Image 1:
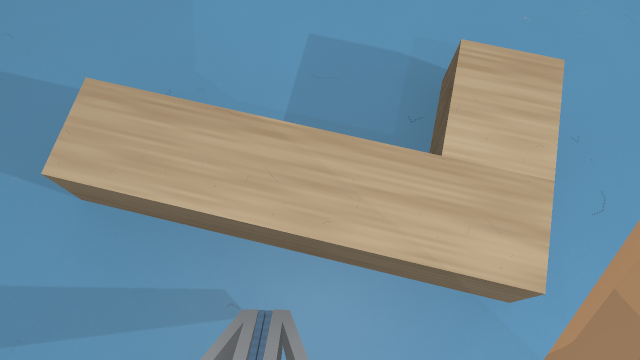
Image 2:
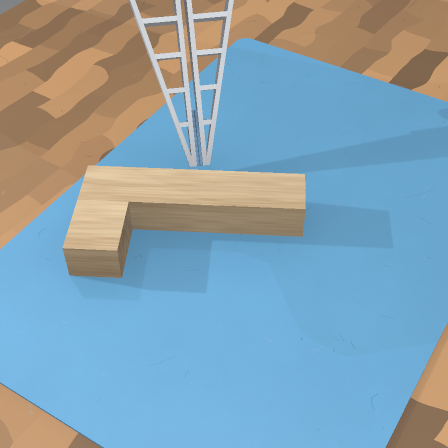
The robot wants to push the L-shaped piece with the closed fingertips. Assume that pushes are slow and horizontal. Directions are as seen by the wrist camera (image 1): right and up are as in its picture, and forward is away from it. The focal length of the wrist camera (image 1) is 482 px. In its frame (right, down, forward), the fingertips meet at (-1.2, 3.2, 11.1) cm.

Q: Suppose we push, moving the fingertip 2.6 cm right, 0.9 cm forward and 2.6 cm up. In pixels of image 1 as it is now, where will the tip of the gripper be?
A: (372, 204)

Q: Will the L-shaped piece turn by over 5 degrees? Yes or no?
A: Yes
